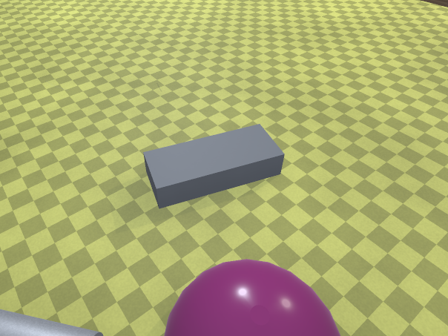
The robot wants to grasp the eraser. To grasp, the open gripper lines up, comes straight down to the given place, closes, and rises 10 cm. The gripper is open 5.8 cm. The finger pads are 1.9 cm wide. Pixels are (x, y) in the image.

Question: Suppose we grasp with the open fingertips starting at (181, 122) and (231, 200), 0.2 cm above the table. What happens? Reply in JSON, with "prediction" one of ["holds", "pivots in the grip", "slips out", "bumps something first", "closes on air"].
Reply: {"prediction": "holds"}
